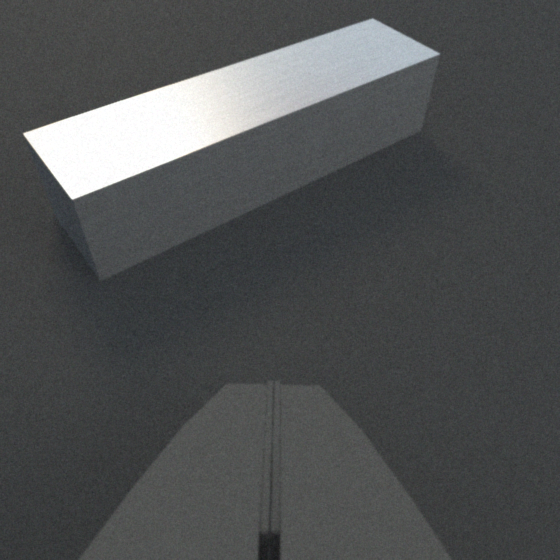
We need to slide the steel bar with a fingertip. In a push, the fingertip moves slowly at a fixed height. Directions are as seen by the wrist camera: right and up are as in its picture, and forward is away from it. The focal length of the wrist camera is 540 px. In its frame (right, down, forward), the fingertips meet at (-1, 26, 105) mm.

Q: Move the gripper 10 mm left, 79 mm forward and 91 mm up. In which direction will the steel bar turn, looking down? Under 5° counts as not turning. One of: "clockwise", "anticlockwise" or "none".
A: clockwise

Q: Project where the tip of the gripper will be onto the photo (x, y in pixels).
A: (246, 91)

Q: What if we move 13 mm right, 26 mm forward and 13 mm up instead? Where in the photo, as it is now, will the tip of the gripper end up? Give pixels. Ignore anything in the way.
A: (326, 334)
